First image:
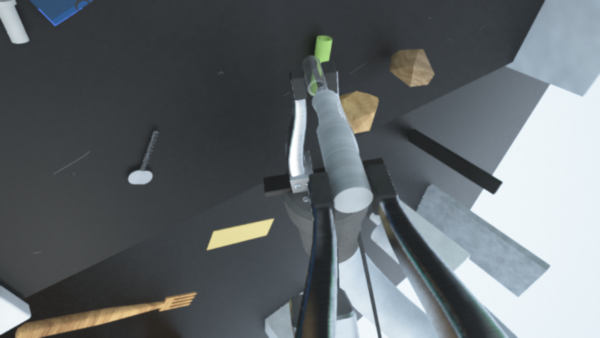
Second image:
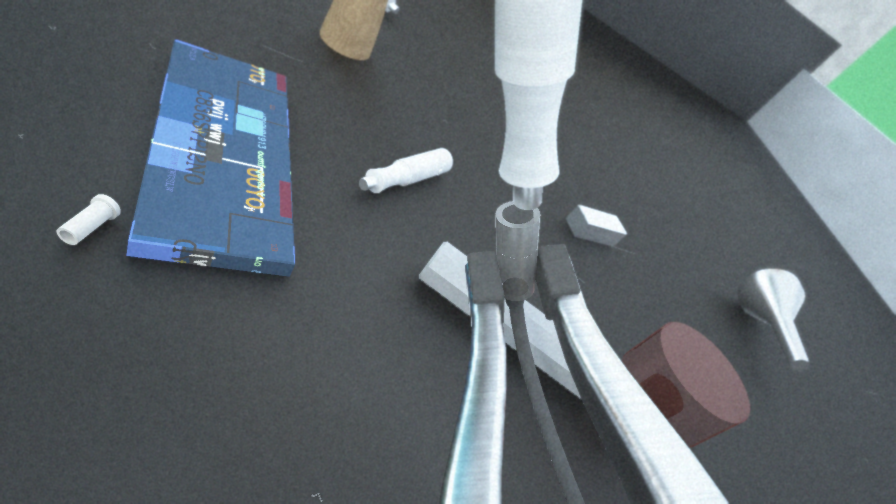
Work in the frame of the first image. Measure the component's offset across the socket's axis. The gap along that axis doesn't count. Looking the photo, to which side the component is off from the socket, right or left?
Right
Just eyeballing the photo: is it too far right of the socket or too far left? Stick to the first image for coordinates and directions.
It's too far right.
